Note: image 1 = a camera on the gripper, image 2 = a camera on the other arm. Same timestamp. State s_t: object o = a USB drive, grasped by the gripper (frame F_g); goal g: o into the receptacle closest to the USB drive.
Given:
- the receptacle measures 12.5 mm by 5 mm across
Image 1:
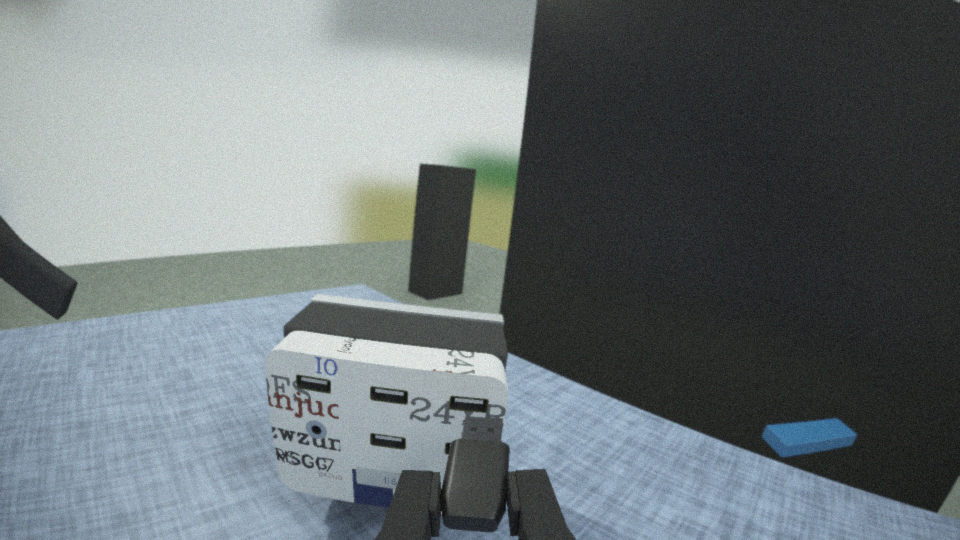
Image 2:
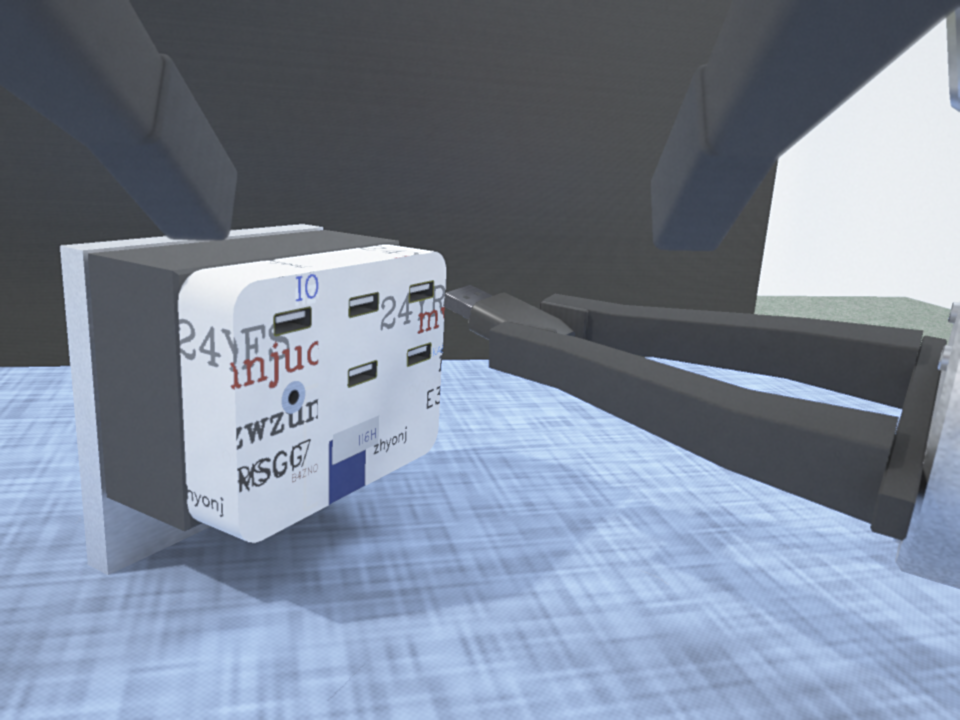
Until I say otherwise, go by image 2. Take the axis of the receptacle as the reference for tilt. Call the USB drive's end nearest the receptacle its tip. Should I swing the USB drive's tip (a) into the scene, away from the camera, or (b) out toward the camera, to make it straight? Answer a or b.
b
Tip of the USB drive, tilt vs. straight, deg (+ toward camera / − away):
-2.4°
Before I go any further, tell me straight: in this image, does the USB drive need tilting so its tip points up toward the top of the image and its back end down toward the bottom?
No
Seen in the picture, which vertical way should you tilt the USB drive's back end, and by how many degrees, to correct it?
Up, 14.0°
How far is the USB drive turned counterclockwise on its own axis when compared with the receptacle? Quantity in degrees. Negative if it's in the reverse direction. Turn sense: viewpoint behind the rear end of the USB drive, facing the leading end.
6.6
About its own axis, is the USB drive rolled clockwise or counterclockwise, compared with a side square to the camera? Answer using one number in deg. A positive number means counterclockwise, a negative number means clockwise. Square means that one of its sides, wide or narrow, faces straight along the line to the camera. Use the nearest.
28.9
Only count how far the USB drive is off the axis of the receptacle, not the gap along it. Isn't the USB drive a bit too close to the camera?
No
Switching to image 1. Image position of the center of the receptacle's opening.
[468, 404]
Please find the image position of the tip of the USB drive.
[484, 421]
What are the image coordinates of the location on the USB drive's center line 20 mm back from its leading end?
[477, 470]
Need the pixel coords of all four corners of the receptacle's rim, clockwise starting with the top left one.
[451, 396], [487, 399], [486, 412], [449, 408]
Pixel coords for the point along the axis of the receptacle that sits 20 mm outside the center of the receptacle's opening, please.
[468, 438]
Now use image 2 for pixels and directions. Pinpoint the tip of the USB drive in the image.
[456, 295]
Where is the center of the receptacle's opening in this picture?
[421, 291]
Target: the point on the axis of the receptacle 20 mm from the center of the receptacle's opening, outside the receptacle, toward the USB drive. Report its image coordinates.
[477, 301]
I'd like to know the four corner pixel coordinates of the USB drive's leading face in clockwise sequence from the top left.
[444, 292], [470, 284], [467, 297], [442, 306]
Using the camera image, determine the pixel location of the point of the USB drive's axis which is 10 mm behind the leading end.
[481, 308]
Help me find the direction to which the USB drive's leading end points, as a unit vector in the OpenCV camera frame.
[-0.77, -0.42, 0.48]
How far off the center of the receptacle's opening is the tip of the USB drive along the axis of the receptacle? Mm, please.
9.4 mm
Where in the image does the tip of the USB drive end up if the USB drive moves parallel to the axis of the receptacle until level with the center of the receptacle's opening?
[431, 290]
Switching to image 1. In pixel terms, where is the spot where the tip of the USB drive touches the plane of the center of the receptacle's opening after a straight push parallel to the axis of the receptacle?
[483, 406]
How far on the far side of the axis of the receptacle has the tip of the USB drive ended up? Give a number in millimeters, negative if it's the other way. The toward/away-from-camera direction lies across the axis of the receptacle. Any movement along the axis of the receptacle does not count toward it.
1.0
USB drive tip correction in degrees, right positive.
-7.1
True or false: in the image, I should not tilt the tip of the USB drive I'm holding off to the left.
False
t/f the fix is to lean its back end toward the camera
true
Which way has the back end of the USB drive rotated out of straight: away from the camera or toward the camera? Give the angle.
Away from the camera, 12.3°
